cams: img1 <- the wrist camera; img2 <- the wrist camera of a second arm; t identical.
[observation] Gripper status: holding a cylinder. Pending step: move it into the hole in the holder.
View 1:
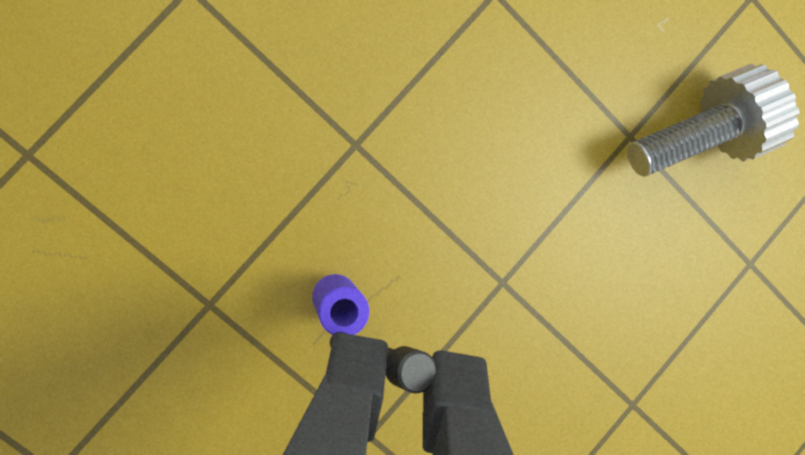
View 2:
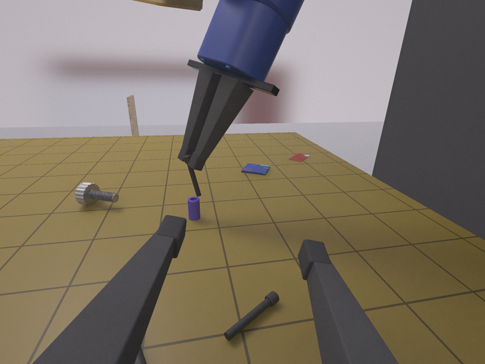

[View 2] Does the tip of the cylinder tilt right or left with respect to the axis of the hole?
right
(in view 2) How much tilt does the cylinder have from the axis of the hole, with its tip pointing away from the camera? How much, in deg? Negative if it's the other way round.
-5
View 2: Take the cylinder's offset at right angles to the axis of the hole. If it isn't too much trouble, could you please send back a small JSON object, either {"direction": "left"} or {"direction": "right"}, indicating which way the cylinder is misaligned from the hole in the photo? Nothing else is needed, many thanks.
{"direction": "right"}
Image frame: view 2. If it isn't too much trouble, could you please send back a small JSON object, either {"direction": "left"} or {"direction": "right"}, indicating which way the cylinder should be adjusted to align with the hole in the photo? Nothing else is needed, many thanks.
{"direction": "left"}
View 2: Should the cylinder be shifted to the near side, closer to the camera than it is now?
Yes
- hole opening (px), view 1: (344, 312)
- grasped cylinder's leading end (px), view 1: (339, 342)
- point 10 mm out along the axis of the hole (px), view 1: (349, 322)
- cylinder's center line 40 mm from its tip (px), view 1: (414, 371)
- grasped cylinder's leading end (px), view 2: (199, 195)
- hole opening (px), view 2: (193, 199)
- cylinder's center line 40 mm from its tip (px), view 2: (187, 157)
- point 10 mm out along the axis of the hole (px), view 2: (192, 189)
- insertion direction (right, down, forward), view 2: [-0.02, 0.92, 0.39]
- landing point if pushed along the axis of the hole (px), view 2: (199, 197)
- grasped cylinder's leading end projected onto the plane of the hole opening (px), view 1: (339, 340)
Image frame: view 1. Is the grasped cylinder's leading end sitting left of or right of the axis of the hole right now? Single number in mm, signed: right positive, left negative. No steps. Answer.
-1
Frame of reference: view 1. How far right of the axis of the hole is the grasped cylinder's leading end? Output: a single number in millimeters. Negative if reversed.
-1
